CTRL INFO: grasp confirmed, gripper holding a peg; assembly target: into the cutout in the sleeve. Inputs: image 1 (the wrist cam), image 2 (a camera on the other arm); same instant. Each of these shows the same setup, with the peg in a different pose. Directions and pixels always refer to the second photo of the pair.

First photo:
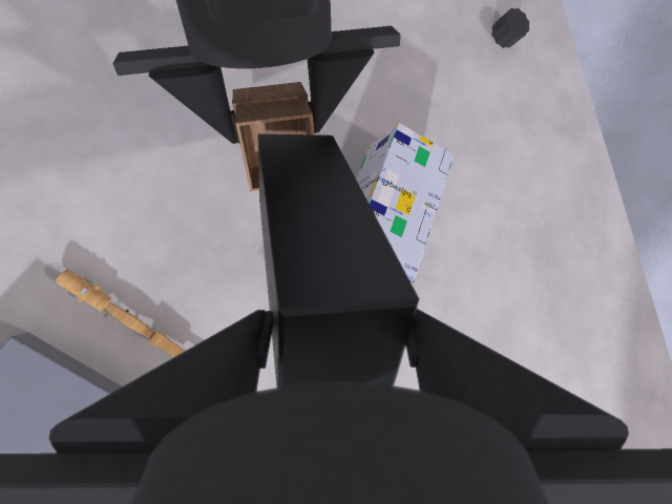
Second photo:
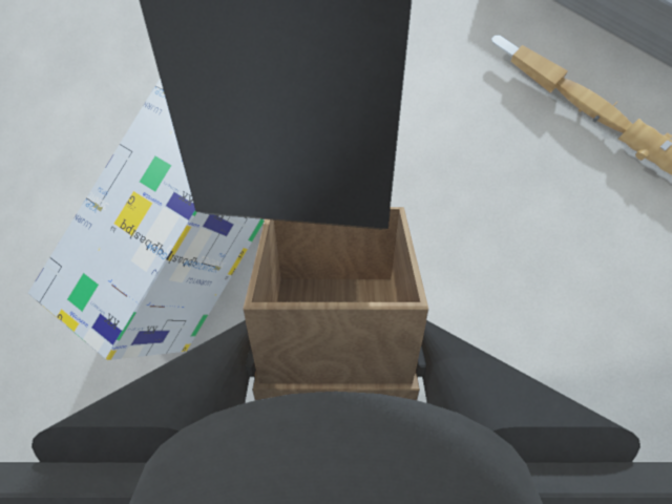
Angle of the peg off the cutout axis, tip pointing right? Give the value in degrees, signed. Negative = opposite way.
0
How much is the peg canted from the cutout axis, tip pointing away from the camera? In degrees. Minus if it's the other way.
0
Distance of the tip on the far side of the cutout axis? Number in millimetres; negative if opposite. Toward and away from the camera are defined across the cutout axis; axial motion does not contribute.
-0.1
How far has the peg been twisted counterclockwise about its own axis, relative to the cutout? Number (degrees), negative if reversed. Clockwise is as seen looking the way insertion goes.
-9
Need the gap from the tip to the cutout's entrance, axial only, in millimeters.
18.4

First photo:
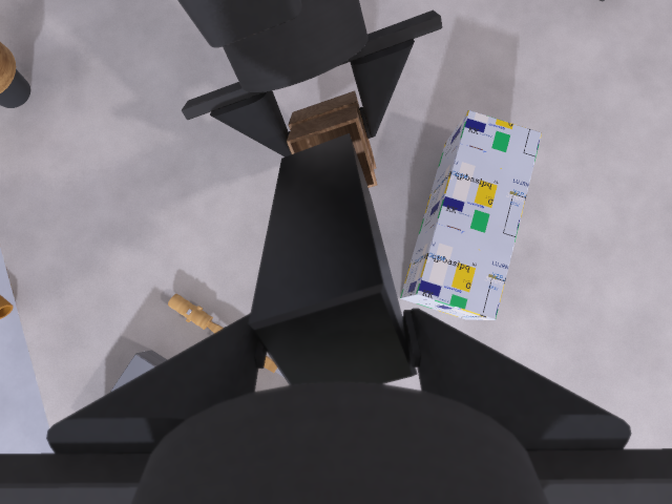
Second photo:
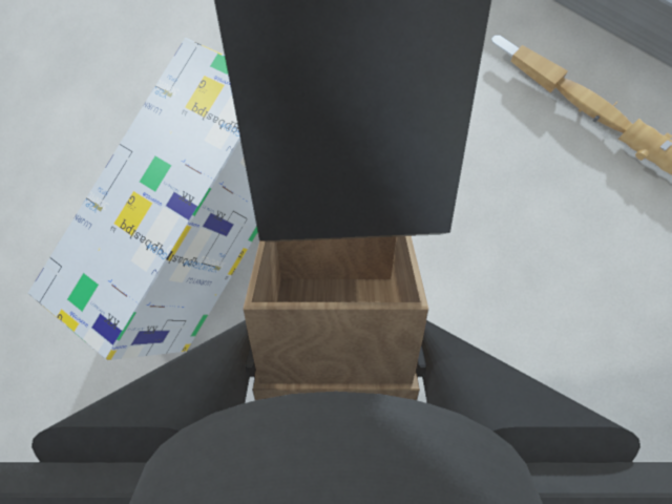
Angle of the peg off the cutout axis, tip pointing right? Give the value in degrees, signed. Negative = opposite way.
2
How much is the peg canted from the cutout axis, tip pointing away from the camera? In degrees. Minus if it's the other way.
-1
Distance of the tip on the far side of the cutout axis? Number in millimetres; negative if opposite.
-0.1
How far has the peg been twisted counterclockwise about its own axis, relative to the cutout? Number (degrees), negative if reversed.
2
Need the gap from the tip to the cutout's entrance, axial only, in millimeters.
14.5

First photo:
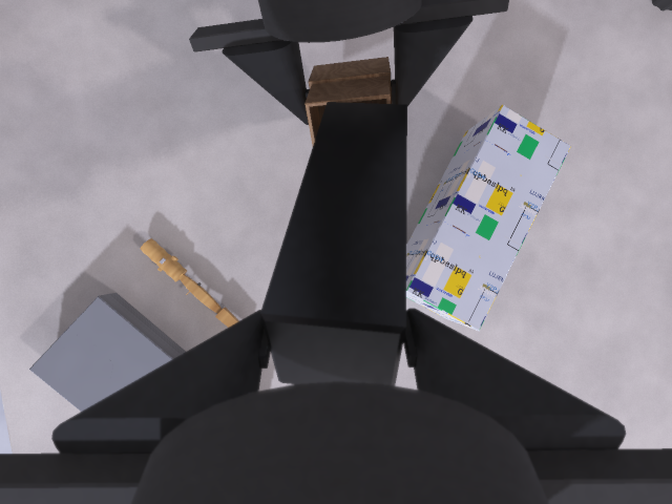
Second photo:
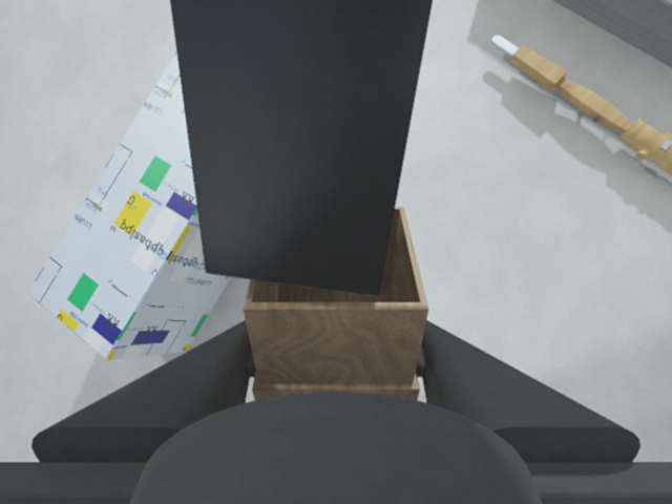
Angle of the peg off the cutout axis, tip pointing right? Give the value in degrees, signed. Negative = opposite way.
-5
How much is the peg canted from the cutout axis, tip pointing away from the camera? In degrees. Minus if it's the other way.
-5
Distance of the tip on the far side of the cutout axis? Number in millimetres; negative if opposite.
-1.1
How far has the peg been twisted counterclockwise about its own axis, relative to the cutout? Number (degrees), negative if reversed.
-7
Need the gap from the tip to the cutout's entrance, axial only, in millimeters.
2.8
